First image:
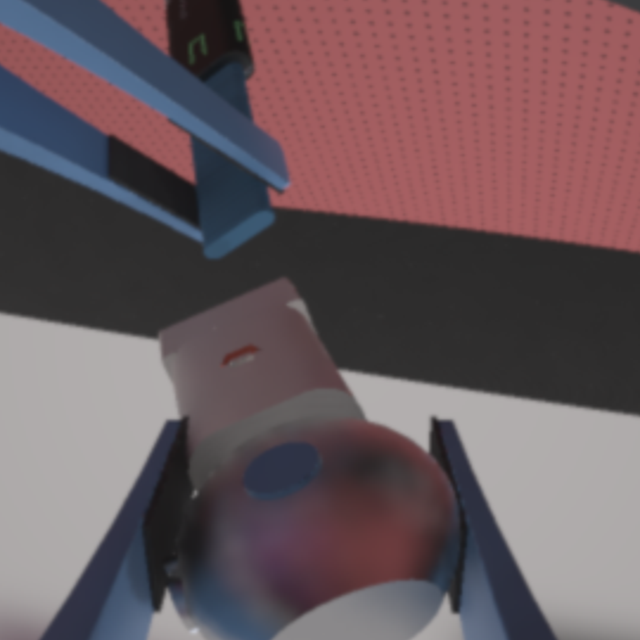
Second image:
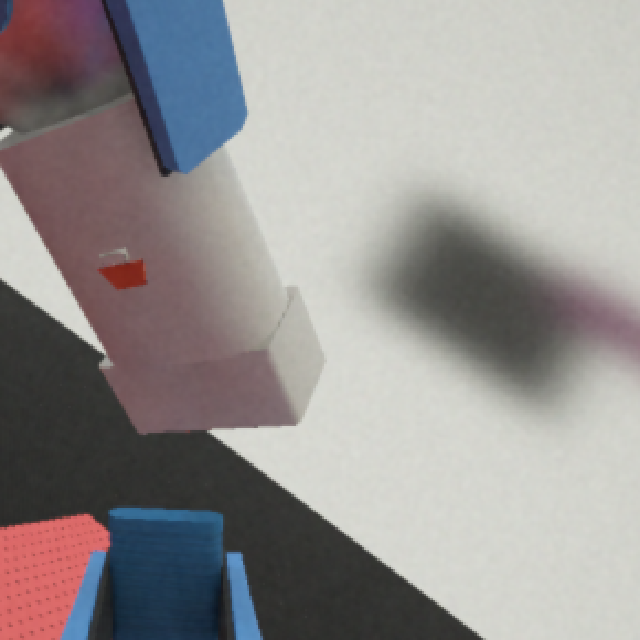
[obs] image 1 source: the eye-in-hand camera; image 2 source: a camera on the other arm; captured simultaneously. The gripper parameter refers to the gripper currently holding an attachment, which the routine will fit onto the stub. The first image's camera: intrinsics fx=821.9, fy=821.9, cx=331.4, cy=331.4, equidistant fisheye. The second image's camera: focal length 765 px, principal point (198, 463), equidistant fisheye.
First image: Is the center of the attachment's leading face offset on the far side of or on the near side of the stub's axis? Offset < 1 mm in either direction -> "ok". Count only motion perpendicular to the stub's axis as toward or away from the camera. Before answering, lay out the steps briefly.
The first image: leading end at (236, 336), stub at (238, 235)
The second image: leading end at (230, 396), stub at (165, 514)
Let g be the gap along the axis, d the offset away from the first image's camera, and s the offset to the right in the first image
s ≈ -4.1 mm
In the first image it looks 21.4 mm out along the axis: 0.74 g + 0.67 d + 0.01 s = 21.4
In the second image it looks 10.6 mm across the axis (right is positive): 0.66 d - 0.75 s = 10.6
Solving: g = 18.7 mm, d = 11.4 mm
So: far side
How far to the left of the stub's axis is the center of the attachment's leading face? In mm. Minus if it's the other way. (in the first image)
+4.1
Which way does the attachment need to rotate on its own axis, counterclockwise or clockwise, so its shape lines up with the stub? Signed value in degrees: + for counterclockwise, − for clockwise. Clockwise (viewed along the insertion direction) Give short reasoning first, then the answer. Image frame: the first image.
Across its leading end, its midline runs from (172, 364) to (300, 308)
Matched to the stub, that would run from (188, 384) to (285, 287)
So it's rolled about 23° clockwise
So: +23
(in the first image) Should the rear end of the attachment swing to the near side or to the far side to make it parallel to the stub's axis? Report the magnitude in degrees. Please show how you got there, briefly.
If it were straight, the attachment would be seen about 55° from end-on
It's seen about 23° from end-on
Its rear end leans 55 - 23 = 32° to the near side, so its leading end points to the far side
So: far side, 32°
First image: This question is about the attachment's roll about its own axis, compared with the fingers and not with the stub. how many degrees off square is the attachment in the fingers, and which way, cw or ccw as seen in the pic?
20° ccw
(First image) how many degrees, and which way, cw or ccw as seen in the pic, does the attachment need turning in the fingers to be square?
20° cw
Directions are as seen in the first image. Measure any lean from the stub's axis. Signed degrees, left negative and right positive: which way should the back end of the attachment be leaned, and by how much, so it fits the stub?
-5°
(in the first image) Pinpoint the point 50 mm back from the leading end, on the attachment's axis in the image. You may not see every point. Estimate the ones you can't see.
(279, 450)
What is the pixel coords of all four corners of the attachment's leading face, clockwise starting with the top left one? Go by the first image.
(156, 332), (287, 275), (313, 340), (187, 395)
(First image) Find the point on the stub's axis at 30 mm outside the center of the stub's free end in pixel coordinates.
(258, 347)
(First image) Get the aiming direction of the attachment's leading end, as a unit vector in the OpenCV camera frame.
[-0.24, -0.36, 0.90]
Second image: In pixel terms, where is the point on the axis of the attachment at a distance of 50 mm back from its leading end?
(95, 122)
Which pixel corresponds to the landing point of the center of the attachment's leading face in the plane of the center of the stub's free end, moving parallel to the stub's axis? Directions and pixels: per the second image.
(227, 502)
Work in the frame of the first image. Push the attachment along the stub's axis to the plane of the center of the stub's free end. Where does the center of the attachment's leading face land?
(225, 271)
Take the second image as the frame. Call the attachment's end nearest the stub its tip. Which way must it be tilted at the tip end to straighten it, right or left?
left
